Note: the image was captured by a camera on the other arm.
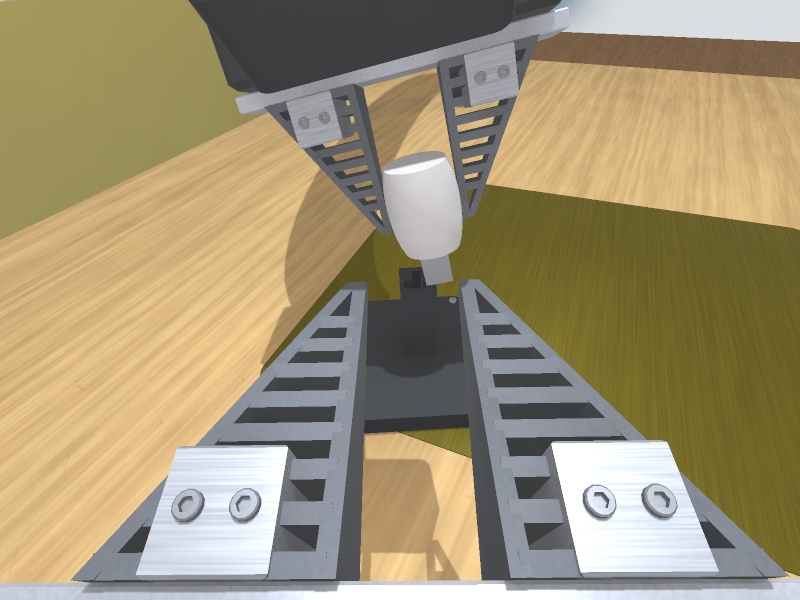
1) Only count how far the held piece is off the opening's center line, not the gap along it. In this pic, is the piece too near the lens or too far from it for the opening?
Too near
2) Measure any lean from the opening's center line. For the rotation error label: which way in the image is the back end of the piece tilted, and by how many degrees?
Left, 10°
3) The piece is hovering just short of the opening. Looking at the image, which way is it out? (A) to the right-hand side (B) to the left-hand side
A
